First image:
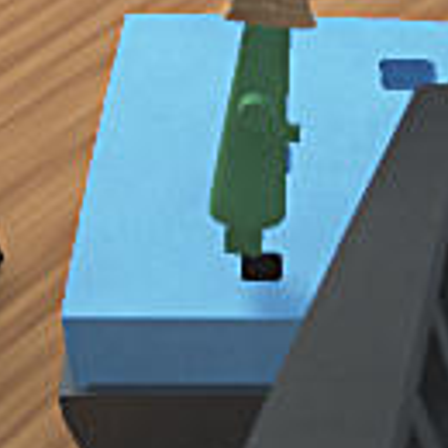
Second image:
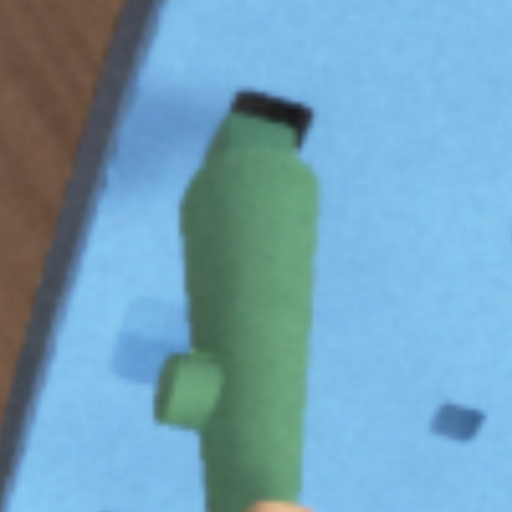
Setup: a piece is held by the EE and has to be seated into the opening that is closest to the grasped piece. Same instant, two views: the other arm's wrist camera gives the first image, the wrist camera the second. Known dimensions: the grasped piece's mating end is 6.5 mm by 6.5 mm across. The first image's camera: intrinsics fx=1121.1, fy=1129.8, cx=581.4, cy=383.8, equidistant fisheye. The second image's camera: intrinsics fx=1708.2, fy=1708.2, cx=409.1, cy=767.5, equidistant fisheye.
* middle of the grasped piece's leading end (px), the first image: [243, 244]
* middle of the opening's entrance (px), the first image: [261, 266]
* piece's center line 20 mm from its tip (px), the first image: [253, 141]
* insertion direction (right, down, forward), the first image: [-0.21, 0.65, 0.73]
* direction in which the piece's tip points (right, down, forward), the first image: [-0.26, 0.73, 0.63]
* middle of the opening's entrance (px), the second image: [265, 127]
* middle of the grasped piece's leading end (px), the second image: [248, 144]
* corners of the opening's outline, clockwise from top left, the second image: [238, 85], [318, 108], [292, 168], [214, 146]
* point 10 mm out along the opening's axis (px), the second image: [256, 198]
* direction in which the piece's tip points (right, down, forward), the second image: [-0.06, -0.91, 0.41]
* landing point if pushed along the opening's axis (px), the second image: [255, 96]
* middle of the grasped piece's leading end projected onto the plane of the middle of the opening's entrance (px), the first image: [243, 274]
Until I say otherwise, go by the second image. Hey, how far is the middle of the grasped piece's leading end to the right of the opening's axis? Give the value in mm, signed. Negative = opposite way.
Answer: -1.3
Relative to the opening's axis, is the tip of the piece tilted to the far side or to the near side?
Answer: near side
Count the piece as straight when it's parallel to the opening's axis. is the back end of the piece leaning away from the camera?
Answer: yes
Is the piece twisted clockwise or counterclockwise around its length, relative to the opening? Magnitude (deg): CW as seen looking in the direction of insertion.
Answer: 3.7° clockwise
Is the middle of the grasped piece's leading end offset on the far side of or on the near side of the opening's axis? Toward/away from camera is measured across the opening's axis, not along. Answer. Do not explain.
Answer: near side
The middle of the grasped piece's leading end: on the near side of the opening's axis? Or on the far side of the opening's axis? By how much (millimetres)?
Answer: 3.4 mm to the near side
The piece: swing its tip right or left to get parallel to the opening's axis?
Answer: right
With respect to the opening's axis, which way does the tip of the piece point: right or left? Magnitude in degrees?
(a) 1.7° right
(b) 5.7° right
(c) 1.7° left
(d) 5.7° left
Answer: d
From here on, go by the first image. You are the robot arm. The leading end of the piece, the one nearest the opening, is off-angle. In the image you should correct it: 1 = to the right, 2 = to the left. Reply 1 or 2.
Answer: 1
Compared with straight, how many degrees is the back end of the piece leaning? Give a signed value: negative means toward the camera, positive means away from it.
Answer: +6.6°
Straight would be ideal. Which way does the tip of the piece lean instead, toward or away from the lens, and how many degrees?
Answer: Toward the lens, 6.6°
